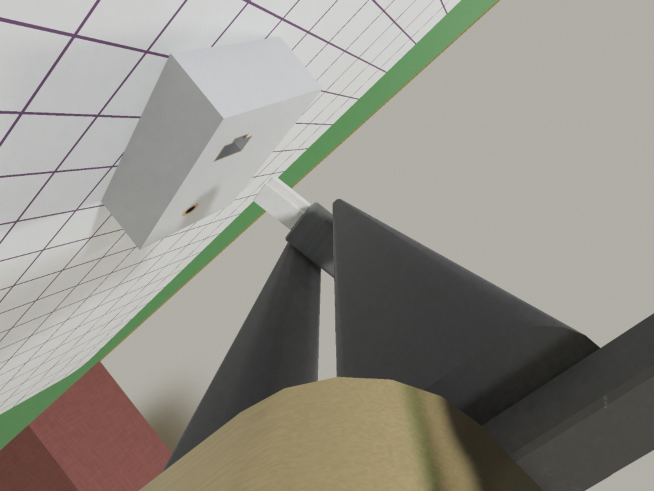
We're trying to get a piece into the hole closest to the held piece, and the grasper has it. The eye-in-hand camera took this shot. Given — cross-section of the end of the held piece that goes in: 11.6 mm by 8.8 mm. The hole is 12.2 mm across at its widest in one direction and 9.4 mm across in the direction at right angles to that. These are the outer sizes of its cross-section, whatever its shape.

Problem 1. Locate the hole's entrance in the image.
(233, 148)
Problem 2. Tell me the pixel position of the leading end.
(263, 190)
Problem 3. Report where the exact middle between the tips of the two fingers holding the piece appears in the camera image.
(326, 233)
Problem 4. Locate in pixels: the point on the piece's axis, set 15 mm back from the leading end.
(300, 219)
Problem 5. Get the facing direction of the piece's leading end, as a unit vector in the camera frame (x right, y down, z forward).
[-0.78, -0.62, -0.03]
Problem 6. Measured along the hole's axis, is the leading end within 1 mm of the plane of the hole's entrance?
no
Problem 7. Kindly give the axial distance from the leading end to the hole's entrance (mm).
16.4
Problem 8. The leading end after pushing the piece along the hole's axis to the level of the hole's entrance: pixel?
(231, 150)
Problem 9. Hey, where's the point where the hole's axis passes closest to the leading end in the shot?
(265, 188)
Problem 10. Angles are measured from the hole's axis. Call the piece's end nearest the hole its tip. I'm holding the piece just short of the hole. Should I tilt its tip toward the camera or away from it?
Away from the camera.
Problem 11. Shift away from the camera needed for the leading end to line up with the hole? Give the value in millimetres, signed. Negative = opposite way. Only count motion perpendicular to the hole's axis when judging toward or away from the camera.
-0.6
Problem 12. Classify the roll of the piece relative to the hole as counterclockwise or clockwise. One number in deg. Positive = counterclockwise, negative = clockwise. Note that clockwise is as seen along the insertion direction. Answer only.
-28
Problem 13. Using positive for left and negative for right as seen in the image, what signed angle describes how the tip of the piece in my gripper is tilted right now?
13°
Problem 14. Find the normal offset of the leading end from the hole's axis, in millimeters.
1.1
